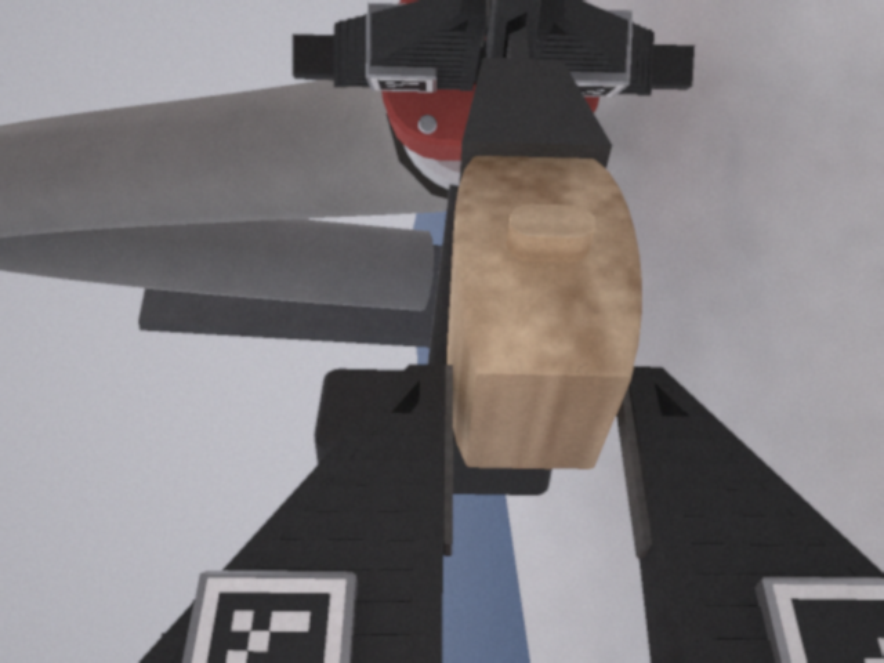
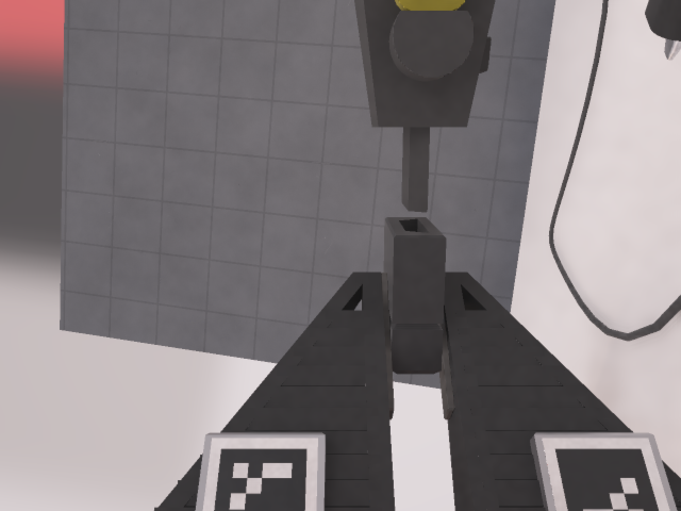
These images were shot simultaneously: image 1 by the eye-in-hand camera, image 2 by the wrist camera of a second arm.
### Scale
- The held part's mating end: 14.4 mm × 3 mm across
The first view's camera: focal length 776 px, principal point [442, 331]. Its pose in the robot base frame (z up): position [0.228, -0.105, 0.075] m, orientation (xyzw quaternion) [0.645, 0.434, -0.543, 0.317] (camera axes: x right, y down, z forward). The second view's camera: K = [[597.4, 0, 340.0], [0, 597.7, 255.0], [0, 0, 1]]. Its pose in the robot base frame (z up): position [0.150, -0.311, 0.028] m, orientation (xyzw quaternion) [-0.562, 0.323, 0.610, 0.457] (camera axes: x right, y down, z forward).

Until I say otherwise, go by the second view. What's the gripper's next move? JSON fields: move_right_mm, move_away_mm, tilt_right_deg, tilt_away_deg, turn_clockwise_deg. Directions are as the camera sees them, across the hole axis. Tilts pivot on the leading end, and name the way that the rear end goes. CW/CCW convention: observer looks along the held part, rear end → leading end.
{"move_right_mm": 0.0, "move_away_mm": 0.1, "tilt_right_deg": 0, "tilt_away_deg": 0, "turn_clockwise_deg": 0}
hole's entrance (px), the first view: [513, 48]
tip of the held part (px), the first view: [514, 59]
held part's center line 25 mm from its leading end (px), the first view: [520, 145]
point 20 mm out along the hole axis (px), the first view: [518, 114]
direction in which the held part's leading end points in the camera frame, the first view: [0.01, -0.81, 0.59]
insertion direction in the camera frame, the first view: [0.01, -0.81, 0.59]
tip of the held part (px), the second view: [413, 207]
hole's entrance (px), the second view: [412, 225]
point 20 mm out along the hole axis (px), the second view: [415, 108]
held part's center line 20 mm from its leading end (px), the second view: [416, 88]
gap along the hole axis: 3.3 mm
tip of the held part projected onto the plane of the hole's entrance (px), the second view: [412, 225]
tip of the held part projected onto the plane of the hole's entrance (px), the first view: [513, 49]
